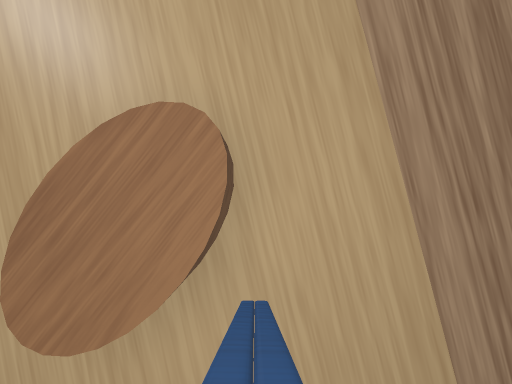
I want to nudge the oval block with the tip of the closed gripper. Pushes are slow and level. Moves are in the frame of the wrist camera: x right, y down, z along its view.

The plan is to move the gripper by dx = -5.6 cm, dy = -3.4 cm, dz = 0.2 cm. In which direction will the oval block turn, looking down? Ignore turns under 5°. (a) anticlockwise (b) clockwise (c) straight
c

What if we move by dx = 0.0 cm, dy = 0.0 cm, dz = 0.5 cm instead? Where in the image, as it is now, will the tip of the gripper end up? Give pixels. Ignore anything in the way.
(254, 303)

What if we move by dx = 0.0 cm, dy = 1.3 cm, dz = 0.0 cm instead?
(254, 331)

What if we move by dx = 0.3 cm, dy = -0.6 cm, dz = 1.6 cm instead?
(259, 285)

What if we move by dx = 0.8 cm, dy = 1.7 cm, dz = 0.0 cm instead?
(270, 340)
